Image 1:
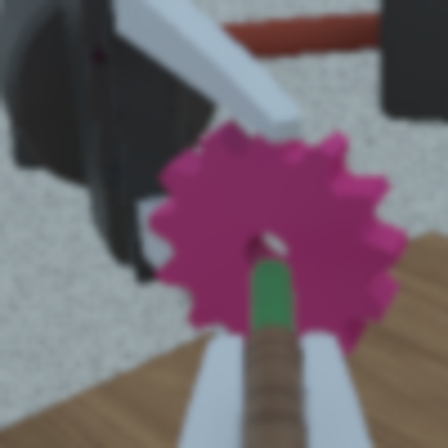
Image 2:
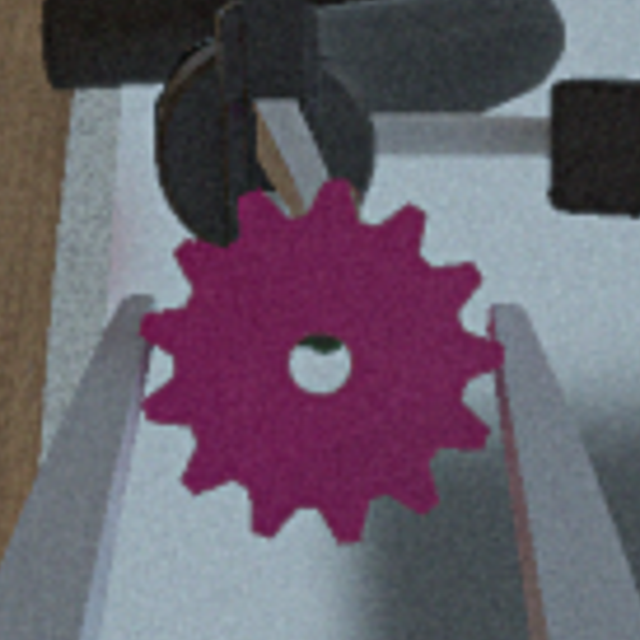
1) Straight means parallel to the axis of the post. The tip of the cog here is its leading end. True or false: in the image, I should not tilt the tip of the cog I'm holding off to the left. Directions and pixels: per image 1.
True
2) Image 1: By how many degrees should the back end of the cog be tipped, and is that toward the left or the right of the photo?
21.1°, toward the left.
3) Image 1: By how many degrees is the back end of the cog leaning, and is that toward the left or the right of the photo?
21.1°, toward the right.
